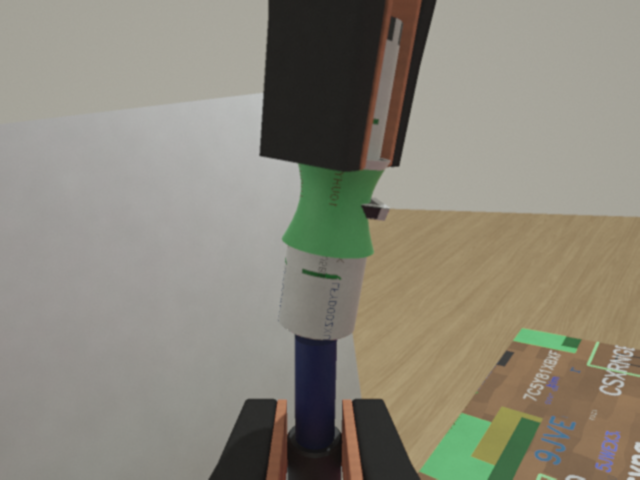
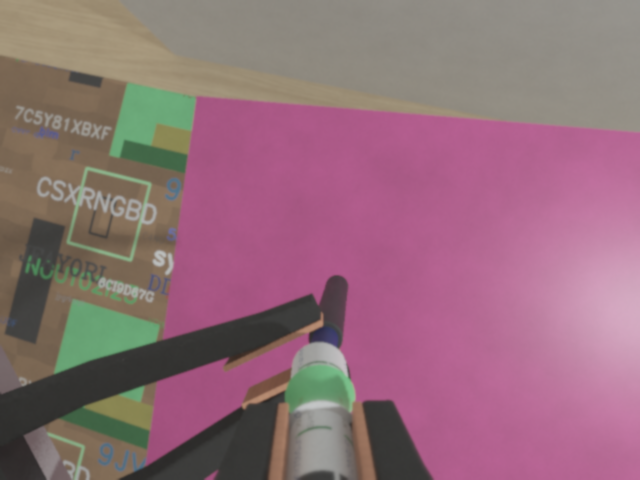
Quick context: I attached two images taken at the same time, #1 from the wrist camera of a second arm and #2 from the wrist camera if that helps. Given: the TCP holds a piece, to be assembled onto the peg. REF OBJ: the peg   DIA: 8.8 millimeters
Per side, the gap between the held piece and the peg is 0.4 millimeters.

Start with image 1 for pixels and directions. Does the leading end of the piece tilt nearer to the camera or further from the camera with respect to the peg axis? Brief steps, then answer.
If it were straight, the piece would be seen about 64° from end-on
It's seen about 66° from end-on
Its back end leans 66 - 64 = 2° further from the camera, so its leading end points nearer to the camera
Answer: Nearer

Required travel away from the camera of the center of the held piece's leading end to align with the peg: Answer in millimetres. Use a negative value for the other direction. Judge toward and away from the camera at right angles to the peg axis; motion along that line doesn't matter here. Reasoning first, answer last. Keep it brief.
Image 1: leading end at (315, 322), peg at (315, 335)
Image 2: leading end at (319, 367), peg at (319, 363)
Let g be the gap along the axis, d the offset away from image 1's camera, and s the offset to the right in image 1
s ≈ 0.0 mm
In image 1 it looks 2.6 mm out along the axis: 0.88 g + 0.47 d = 2.6
In image 2 it looks 0.0 mm across the axis (right is positive): 0.79 d + 0.61 s = 0.0
Solving: g = 3.0 mm, d = 0.0 mm
Answer: 0.0

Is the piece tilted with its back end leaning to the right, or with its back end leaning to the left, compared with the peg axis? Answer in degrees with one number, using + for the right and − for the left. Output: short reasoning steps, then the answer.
Leading end at (315, 322)
20 mm back along its center line: (330, 226)
If it were straight, that would be at (316, 226)
The difference has a component of 13.7 px to the right
At about 5.25 px/mm, that's 13.7 / 5.25 = 2.6 mm
Its back end leans asin(2.6 / 20) = 7° that way, so its leading end points to the left
Answer: 7
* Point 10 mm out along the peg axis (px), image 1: (316, 289)
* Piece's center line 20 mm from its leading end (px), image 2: (320, 404)
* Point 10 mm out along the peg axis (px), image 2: (317, 376)
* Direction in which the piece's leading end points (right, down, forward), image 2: [0.00, -0.21, 0.98]
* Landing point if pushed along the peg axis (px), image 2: (319, 363)
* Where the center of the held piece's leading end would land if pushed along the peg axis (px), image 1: (315, 335)

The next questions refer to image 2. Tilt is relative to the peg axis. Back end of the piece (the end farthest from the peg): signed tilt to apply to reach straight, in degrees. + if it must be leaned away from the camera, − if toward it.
-5°
